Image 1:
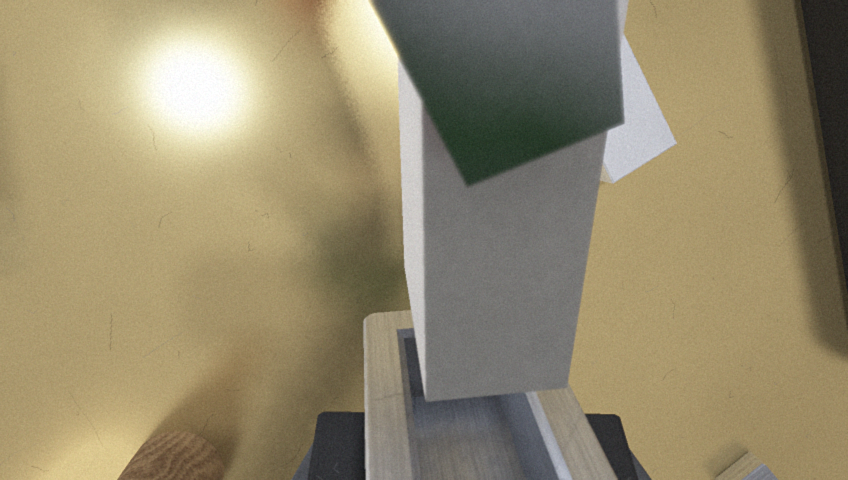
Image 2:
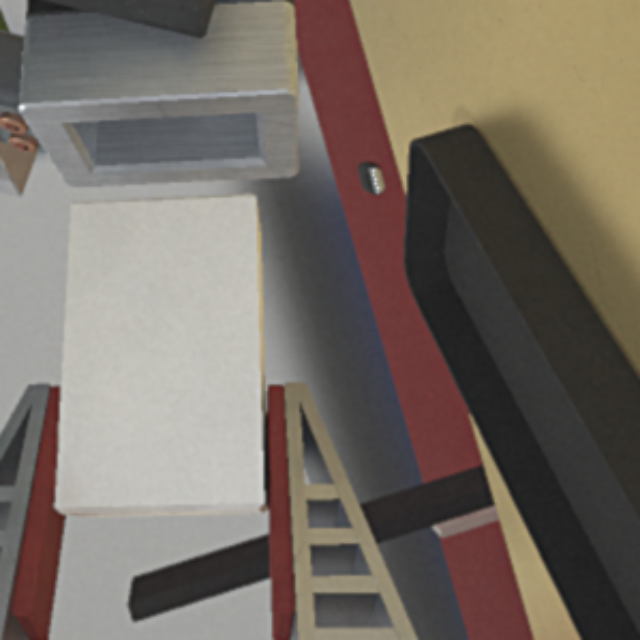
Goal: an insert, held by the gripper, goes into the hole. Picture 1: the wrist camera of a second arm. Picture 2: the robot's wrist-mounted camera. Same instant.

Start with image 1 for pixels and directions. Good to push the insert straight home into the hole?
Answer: Yes. It's lined up and straight, so slide it straight in.
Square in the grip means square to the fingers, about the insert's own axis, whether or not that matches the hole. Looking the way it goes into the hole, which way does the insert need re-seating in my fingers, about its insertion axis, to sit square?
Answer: Clockwise
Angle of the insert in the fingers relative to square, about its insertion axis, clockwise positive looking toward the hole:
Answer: -4°
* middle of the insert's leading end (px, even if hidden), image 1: (471, 321)
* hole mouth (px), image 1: (469, 391)
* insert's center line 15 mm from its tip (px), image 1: (476, 206)
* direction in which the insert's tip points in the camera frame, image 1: [0.01, 0.88, 0.47]
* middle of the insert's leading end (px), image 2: (170, 215)
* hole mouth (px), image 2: (170, 145)
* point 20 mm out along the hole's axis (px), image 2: (169, 274)
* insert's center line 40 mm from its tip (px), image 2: (167, 506)
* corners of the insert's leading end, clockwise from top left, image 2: (77, 201), (250, 193), (255, 227), (99, 234)
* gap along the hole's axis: 11.1 mm
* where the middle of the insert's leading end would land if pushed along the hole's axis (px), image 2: (171, 145)
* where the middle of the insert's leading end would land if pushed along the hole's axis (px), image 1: (469, 390)
